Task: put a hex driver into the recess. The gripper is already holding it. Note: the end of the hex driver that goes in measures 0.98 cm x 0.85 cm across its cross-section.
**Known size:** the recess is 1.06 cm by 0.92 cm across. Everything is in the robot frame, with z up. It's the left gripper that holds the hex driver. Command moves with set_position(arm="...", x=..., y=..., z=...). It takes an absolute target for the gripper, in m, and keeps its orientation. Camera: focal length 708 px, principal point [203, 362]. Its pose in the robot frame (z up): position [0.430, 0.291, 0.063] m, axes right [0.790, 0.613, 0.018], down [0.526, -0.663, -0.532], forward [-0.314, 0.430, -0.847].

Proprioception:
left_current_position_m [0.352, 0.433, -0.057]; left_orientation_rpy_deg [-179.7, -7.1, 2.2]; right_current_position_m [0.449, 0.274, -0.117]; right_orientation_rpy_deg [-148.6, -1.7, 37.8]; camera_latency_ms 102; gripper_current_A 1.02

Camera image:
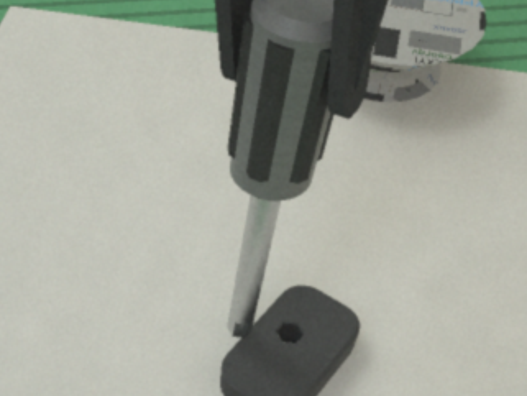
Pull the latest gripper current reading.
1.02 A
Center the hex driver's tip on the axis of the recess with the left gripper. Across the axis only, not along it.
set_position(arm="left", x=0.367, y=0.448, z=-0.057)
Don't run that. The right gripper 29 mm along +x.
set_position(arm="right", x=0.478, y=0.274, z=-0.117)
